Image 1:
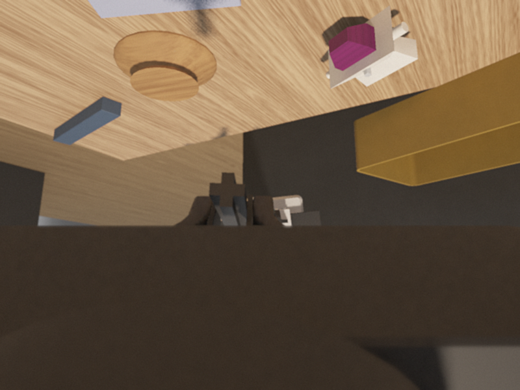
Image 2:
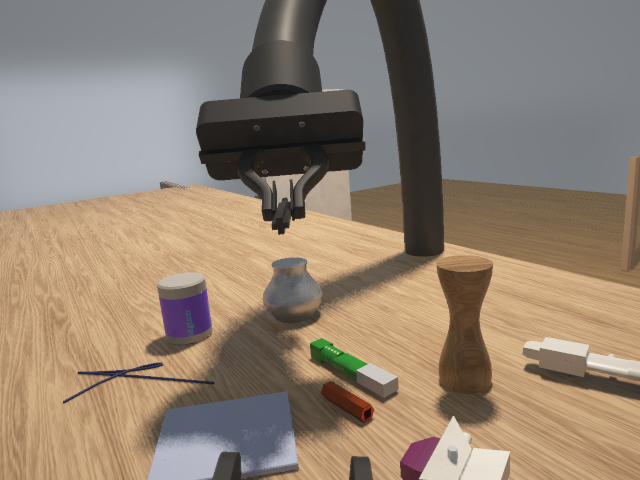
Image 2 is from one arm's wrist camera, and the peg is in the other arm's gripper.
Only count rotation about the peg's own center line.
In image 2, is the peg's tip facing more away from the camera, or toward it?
toward
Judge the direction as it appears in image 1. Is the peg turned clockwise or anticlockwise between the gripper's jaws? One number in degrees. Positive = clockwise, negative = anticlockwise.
3
